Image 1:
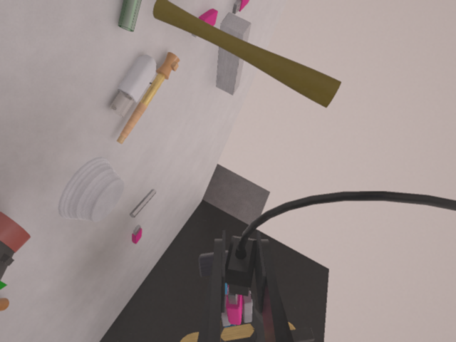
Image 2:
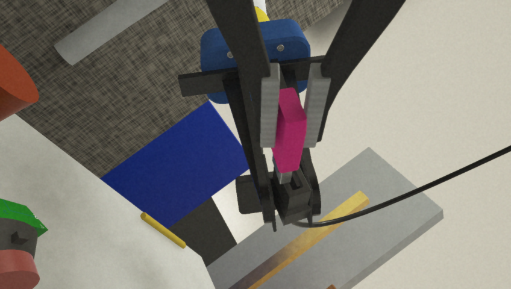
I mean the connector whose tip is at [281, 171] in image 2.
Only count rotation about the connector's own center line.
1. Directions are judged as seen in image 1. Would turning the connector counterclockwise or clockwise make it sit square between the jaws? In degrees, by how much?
14 degrees counterclockwise
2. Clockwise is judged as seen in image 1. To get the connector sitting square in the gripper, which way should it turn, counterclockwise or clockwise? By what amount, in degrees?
14 degrees counterclockwise
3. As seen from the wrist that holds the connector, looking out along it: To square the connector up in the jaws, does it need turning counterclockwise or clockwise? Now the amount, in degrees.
14 degrees clockwise
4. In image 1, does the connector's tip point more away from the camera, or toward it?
toward
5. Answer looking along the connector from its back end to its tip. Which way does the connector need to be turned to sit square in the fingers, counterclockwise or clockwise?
clockwise
